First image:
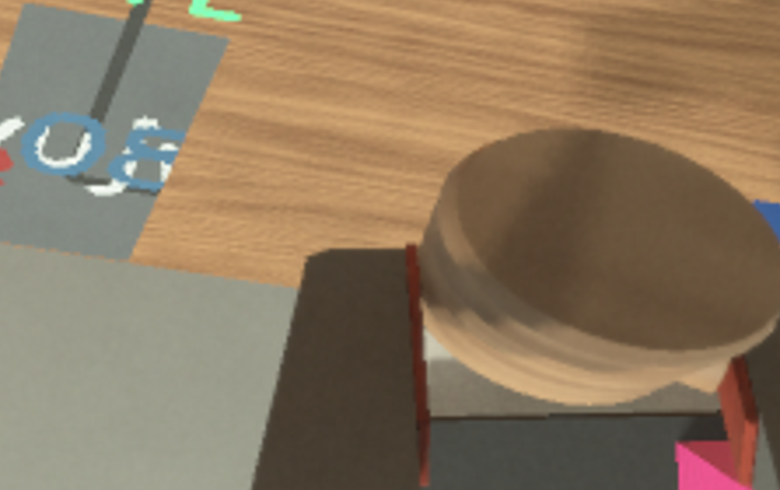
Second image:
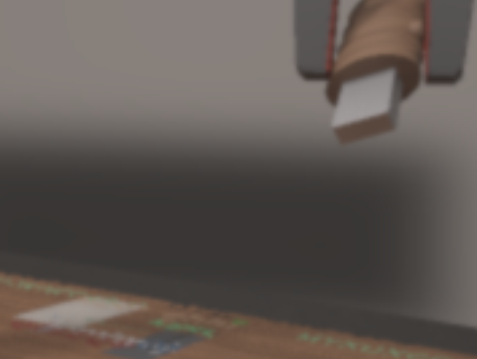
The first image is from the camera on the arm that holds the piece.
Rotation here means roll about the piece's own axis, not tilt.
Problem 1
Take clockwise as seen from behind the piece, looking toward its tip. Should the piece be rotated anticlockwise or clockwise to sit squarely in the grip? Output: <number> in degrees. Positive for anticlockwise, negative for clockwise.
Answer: 20
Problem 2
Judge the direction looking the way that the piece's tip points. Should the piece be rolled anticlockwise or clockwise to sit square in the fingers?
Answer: Anticlockwise
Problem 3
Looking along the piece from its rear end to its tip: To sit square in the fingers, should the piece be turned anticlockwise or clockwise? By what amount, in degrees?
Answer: Anticlockwise, 20 degrees
